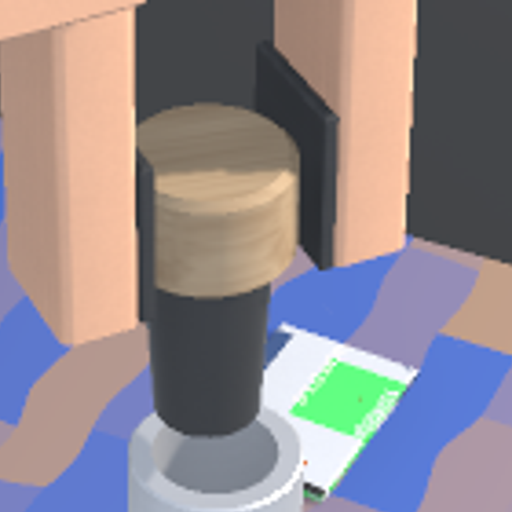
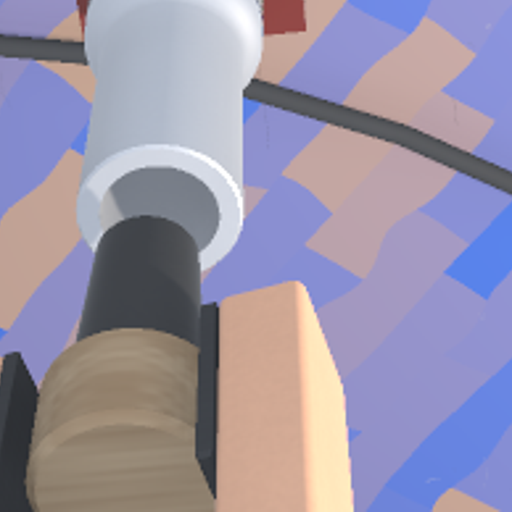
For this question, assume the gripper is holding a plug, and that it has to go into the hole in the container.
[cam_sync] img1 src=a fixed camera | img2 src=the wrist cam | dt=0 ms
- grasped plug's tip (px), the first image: x=206, y=402
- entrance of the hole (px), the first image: x=215, y=450
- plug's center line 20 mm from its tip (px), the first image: x=207, y=265
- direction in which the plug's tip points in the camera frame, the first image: [0.05, 0.81, 0.58]
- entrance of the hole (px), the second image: x=159, y=215
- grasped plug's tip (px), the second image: x=147, y=257
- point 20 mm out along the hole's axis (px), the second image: x=150, y=326
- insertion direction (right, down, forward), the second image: [-0.01, -0.42, 0.91]
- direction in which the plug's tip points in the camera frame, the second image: [-0.01, -0.42, 0.91]
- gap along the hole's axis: 8 mm
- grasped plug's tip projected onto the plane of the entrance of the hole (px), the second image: x=151, y=217
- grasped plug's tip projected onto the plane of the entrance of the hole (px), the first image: x=206, y=452
